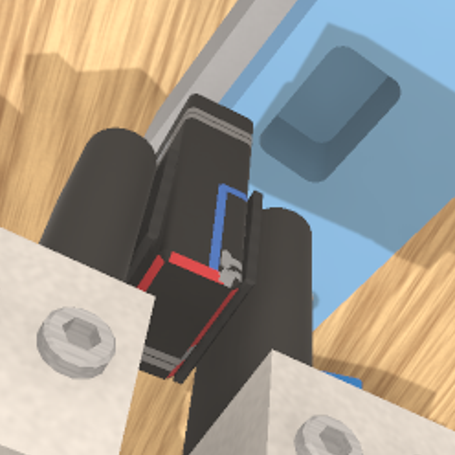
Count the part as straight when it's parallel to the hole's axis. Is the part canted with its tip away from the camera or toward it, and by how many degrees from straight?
Tip toward the camera, 3.1°

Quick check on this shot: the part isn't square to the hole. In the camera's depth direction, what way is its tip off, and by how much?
Toward the camera, 3.1°

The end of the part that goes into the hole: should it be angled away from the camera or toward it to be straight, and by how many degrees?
Away from the camera, 3.1°

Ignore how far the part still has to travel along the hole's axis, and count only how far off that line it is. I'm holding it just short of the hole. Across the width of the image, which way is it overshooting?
To the left.

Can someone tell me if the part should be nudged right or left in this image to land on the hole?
It should be nudged right.

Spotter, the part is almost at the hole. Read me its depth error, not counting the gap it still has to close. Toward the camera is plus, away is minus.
-4 mm

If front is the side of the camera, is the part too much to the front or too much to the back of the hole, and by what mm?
Too much to the back, 4 mm.

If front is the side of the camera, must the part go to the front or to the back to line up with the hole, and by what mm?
To the front, 4 mm.

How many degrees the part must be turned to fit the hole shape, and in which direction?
5.6° clockwise

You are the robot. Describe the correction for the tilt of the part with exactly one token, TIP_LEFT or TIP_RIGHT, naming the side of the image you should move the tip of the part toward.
TIP_RIGHT

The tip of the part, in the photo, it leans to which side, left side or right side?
left

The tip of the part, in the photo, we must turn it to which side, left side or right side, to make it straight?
right
